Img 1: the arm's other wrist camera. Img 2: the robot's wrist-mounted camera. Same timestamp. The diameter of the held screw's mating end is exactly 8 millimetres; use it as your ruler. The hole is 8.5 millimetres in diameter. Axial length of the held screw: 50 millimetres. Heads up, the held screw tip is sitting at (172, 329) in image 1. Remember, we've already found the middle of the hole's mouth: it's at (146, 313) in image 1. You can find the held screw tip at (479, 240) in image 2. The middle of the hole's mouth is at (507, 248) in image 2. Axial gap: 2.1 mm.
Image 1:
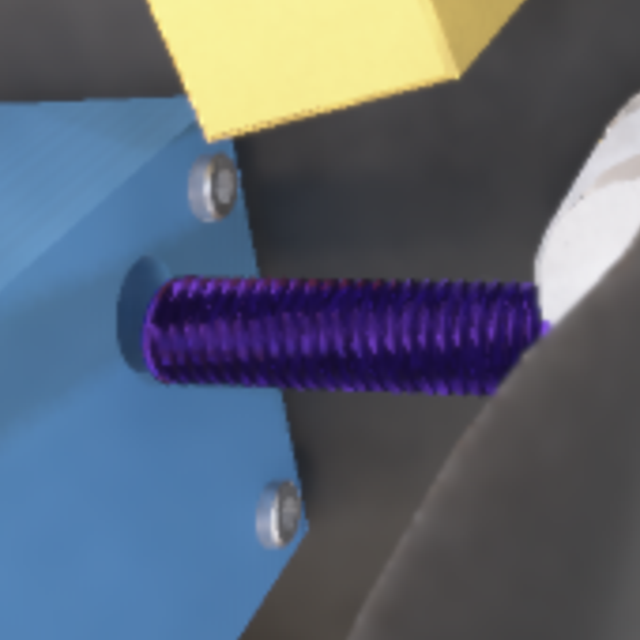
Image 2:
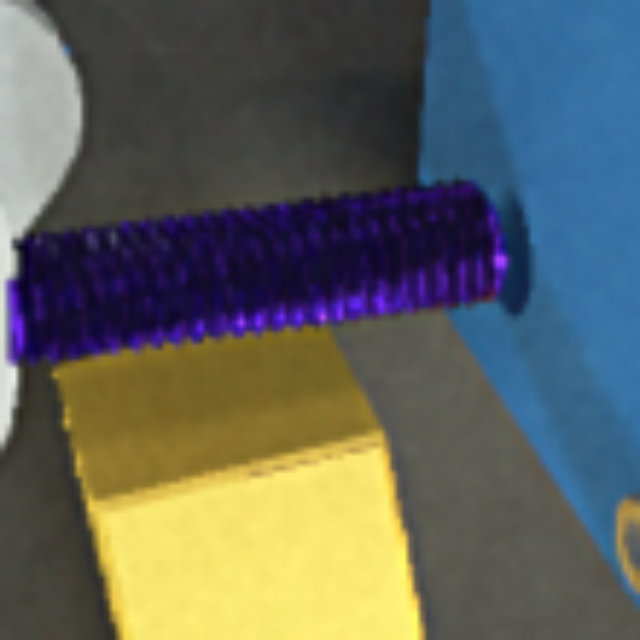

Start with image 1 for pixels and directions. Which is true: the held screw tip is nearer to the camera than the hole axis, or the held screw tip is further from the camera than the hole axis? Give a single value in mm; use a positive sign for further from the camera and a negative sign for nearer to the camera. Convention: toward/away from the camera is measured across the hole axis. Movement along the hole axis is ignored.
0
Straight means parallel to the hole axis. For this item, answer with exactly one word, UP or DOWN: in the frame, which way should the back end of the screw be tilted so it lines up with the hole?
UP
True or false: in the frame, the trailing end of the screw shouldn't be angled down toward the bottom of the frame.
True
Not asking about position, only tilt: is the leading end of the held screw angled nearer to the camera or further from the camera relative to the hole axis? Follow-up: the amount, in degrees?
6.9 degrees further
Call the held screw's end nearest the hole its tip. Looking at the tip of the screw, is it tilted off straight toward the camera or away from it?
Away
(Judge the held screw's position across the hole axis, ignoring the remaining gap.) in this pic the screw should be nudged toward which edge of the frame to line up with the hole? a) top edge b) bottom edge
a
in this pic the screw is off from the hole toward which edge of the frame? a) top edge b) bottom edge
b
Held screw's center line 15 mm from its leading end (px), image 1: (356, 334)
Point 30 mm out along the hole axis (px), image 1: (542, 302)
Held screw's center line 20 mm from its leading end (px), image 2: (176, 279)
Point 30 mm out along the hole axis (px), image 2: (39, 269)
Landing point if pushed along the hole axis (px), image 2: (512, 238)
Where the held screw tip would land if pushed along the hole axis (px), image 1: (145, 330)
